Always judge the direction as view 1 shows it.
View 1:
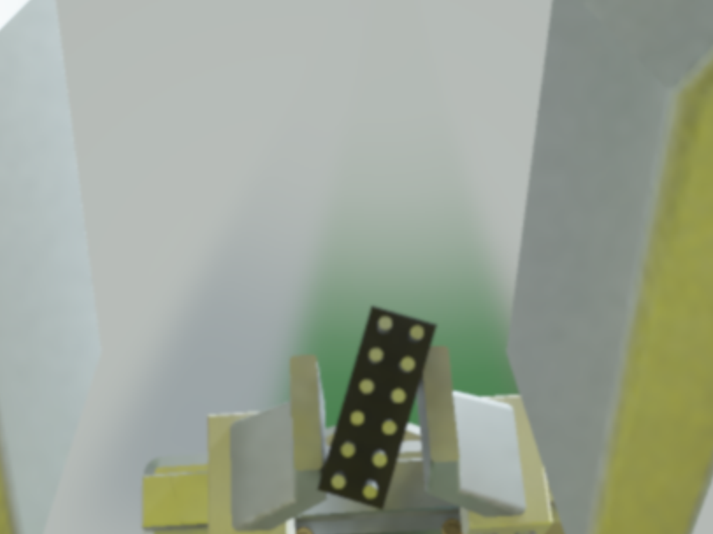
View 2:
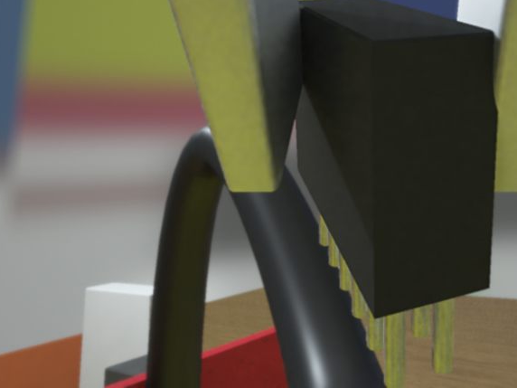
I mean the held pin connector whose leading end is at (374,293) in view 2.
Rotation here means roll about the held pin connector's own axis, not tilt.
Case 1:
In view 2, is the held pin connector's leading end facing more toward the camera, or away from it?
away
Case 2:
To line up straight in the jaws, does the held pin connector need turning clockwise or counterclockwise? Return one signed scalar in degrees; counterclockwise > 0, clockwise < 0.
20
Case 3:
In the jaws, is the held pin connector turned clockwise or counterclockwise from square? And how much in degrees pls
20° clockwise
